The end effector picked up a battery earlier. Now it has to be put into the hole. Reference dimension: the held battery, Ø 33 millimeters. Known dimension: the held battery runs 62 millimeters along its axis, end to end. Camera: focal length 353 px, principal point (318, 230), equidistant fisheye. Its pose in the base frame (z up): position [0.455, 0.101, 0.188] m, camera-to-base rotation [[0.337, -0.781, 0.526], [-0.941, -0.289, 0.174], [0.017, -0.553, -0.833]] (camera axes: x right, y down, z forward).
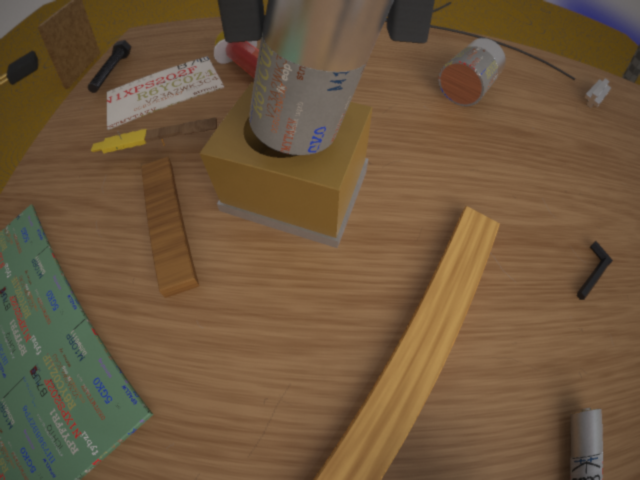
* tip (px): (293, 121)
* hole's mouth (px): (285, 125)
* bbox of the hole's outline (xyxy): [243, 99, 327, 157]
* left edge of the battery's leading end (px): (249, 119)
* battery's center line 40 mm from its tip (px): (320, 29)
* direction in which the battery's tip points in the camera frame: [-0.24, 0.47, 0.85]
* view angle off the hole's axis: 46°
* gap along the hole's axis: 7.8 mm
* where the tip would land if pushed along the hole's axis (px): (295, 136)
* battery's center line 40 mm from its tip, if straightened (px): (285, 26)
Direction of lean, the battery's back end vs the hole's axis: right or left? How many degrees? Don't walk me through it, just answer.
right, 15°
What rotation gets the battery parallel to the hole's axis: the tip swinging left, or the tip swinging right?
right
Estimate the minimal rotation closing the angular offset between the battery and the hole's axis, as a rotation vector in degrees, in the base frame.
[-14, -5, -1]
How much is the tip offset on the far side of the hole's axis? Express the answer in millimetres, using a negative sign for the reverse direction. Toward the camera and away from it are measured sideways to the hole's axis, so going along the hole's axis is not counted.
-6.4
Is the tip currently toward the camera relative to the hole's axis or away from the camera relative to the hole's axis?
toward
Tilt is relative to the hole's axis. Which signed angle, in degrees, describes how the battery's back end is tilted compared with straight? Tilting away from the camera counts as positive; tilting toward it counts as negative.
-2°
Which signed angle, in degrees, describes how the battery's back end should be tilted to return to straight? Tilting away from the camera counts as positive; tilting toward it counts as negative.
+2°
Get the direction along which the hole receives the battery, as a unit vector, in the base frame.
[0.09, 0.00, -1.00]
